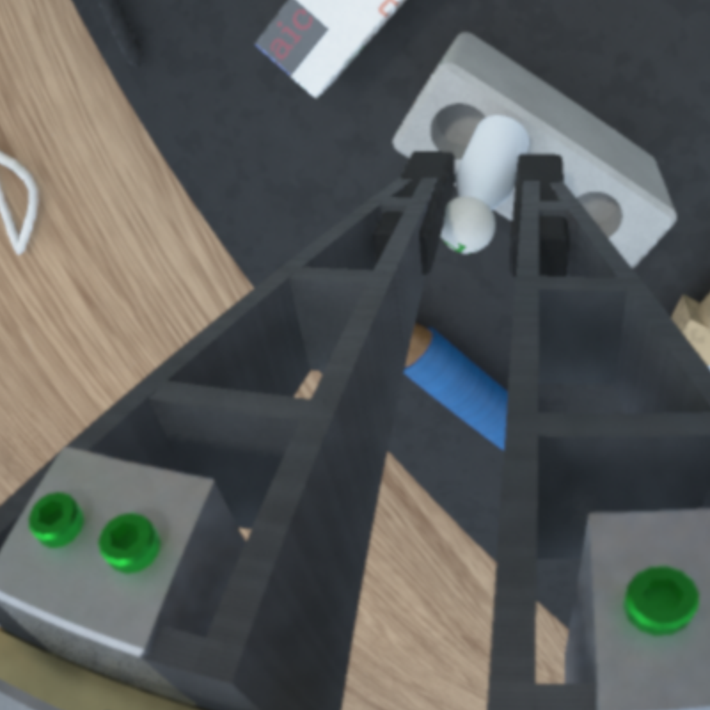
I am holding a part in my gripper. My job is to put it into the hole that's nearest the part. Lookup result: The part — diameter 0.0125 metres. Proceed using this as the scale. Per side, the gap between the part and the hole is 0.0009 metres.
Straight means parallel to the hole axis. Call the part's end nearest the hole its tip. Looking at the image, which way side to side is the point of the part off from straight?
Right
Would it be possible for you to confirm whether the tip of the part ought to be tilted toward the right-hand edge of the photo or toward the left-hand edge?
It ought to be tilted toward the left-hand edge.
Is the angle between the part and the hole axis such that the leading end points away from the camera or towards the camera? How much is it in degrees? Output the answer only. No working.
20° towards
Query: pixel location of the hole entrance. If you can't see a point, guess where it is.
(460, 132)
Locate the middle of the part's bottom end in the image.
(503, 136)
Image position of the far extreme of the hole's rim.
(454, 159)
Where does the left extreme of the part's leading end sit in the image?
(479, 128)
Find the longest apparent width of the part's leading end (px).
50
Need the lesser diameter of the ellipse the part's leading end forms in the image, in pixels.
37
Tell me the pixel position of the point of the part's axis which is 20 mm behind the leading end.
(478, 196)
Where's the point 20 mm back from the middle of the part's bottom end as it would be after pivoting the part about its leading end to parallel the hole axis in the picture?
(497, 172)
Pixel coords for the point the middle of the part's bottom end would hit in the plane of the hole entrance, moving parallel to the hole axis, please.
(503, 132)
